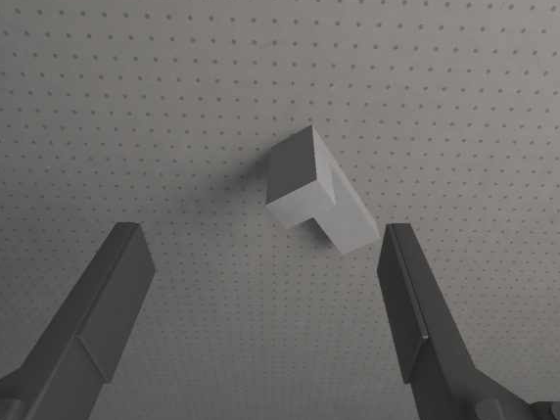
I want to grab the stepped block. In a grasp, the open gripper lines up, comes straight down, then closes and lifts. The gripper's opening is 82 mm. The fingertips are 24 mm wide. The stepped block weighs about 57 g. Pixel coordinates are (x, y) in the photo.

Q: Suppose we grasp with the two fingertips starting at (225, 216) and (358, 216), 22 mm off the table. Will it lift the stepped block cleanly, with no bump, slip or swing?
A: No
